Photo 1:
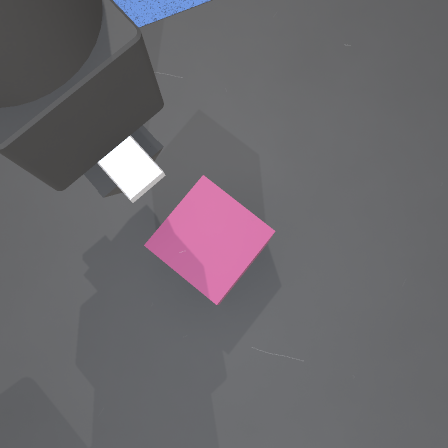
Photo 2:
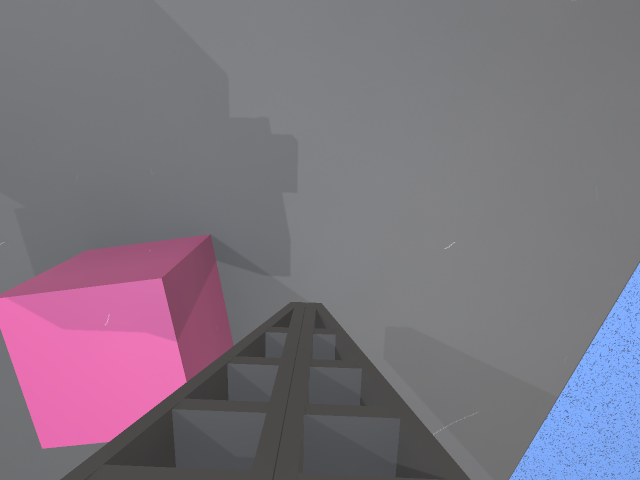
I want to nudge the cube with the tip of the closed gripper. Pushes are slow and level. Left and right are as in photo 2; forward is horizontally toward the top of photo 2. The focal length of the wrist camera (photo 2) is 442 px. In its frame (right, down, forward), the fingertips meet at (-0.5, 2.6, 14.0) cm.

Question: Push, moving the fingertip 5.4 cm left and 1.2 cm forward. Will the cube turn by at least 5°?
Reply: Yes

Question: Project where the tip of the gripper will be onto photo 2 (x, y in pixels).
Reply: (133, 286)

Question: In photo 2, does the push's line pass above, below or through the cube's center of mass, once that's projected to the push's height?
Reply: Above it

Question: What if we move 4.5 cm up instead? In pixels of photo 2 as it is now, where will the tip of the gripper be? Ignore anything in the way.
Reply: (293, 410)

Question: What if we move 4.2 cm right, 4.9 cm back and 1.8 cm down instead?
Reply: (418, 422)

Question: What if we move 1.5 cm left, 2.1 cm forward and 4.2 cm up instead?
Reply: (224, 316)

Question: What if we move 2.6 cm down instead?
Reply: (310, 293)
